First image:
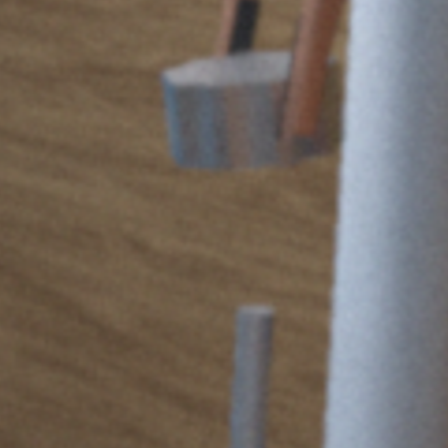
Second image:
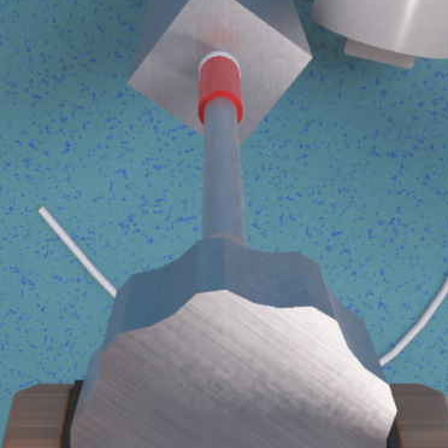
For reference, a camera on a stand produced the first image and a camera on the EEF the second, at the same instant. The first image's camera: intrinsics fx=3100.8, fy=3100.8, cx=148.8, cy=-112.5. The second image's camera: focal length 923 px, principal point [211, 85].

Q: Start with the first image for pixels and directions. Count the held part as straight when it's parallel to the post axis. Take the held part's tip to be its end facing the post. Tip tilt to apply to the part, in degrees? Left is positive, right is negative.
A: +9°
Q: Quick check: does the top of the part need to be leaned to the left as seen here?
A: No.
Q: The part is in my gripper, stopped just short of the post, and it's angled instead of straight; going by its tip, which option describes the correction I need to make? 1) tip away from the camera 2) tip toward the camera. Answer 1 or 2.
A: 2
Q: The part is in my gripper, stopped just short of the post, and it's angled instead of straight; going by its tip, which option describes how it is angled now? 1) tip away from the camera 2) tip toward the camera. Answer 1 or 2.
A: 1
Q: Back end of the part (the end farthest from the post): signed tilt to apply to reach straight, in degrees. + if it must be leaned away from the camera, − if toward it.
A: 3°
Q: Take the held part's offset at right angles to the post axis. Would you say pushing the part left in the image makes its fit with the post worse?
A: Yes
